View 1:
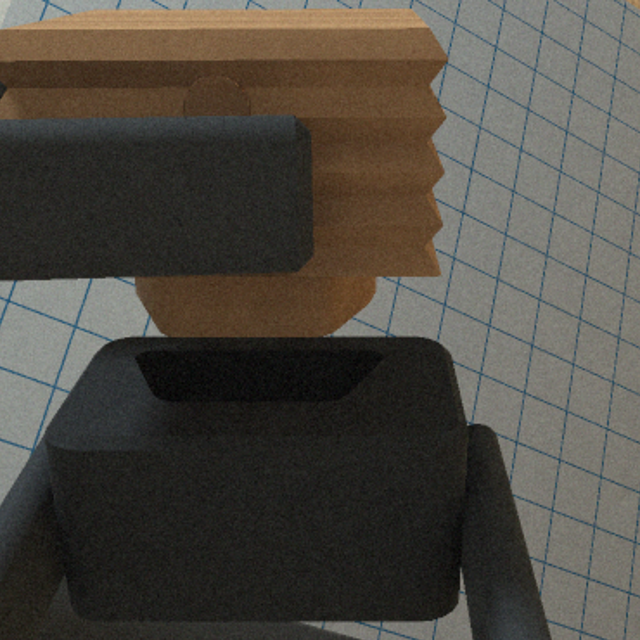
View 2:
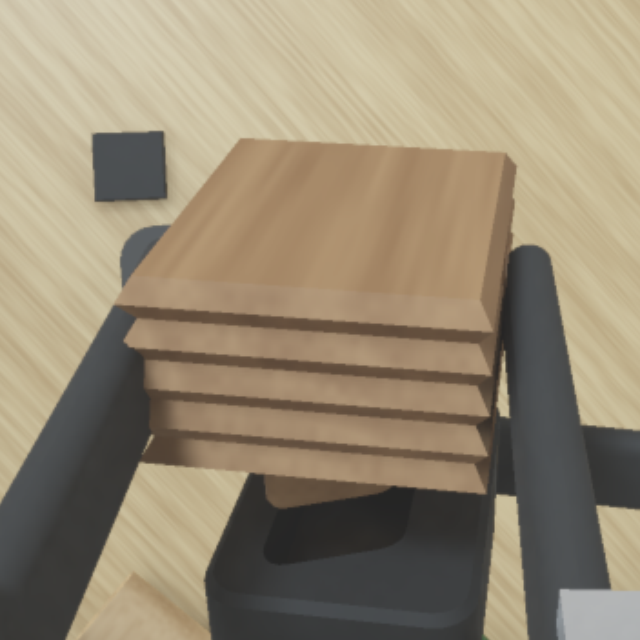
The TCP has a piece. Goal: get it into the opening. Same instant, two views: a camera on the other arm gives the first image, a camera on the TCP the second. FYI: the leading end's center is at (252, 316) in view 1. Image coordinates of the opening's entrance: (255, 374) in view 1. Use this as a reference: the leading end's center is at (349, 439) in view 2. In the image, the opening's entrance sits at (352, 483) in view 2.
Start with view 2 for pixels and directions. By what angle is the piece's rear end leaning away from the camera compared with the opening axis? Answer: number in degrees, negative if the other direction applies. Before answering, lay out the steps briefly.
Leading end at (349, 439)
30 mm back along its center line: (343, 255)
If it were straight, that would be at (344, 255)
The difference has a component of 0.3 px nearer to the camera
At about 3.46 px/mm, that's 0.3 / 3.46 = 0.1 mm
Its rear end leans asin(0.1 / 30) = 0° that way
So: 0
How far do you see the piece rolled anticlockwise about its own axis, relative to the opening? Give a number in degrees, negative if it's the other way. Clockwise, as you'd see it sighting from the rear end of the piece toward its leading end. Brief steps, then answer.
Across its leading end, its midline runs from (296, 434) to (403, 443)
Matched to the opening, that would run from (296, 434) to (403, 443)
So it's rolled about 0°
So: 0
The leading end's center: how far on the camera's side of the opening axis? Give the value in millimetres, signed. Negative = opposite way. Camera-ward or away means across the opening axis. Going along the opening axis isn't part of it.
0.0
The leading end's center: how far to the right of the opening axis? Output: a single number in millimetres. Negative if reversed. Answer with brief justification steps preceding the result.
Leading end at (349, 439), opening at (352, 483)
Gap along the axis ≈ 8.4 mm
Pushed straight in, it lands at (351, 484)
Its miss has a component of 0.8 px to the left
Scale that way ≈ 6.72 px/mm
Offset = 0.8 / 6.72 = 0.1 mm
So: -0.1
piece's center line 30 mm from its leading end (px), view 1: (239, 81)
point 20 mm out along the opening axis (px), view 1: (248, 231)
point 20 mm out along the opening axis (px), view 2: (348, 371)
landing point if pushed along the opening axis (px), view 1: (255, 374)
